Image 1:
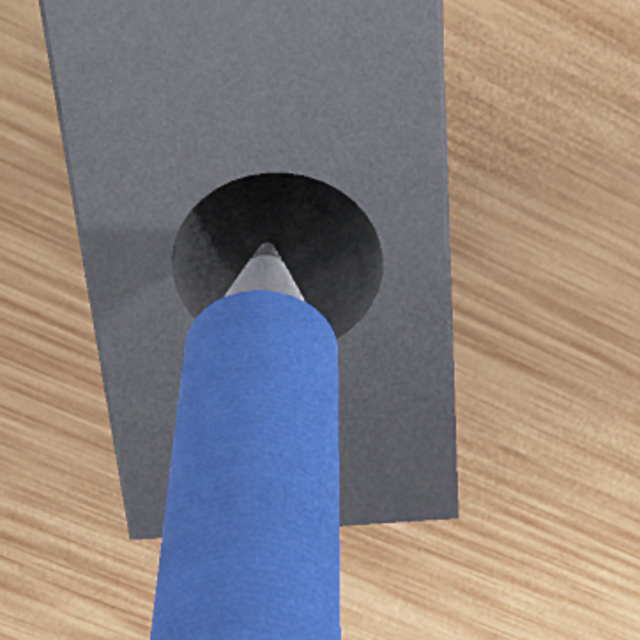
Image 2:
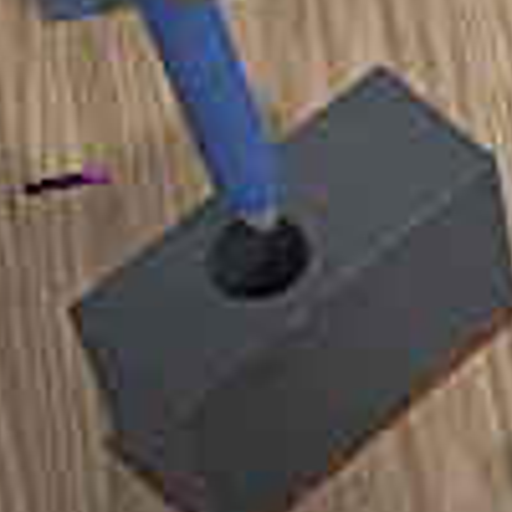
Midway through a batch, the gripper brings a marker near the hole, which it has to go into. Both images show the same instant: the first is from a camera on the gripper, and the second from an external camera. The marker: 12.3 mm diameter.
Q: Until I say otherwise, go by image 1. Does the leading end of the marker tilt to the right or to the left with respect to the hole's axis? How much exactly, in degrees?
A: right, 1 degree

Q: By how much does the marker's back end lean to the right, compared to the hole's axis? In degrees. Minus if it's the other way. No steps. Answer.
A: -1

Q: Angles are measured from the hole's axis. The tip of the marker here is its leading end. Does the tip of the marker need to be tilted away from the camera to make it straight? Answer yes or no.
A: yes

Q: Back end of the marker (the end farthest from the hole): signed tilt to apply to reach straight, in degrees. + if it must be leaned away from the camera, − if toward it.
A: -3°

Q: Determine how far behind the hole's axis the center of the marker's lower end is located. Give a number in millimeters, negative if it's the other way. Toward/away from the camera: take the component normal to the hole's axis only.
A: -4

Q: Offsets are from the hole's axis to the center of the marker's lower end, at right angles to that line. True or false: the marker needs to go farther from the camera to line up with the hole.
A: True
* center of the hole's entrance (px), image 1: [277, 266]
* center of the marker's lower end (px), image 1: [267, 248]
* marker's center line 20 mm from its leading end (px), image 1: [259, 388]
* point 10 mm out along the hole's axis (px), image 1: [276, 325]
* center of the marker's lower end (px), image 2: [268, 234]
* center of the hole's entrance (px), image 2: [257, 257]
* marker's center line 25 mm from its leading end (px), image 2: [238, 159]
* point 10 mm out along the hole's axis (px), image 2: [248, 226]
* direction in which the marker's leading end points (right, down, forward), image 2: [0.06, 0.57, 0.82]
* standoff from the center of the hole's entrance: 3 mm
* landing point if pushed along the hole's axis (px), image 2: [270, 243]
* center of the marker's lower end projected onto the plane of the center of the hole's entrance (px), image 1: [267, 231]

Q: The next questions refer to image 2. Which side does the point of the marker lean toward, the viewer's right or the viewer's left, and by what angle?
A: The viewer's right, 3°

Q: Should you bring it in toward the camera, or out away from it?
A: In toward the camera

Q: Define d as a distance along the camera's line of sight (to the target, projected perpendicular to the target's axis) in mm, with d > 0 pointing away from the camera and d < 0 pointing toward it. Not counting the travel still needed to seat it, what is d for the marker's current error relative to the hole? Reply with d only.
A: 2
